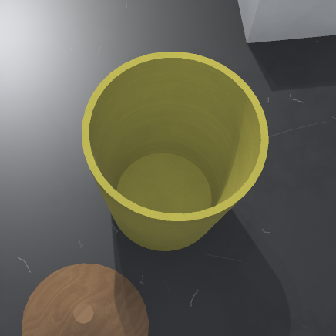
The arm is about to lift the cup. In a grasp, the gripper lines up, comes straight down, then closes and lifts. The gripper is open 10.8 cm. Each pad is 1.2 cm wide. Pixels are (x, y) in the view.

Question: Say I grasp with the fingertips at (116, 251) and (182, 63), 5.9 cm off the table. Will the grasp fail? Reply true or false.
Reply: false
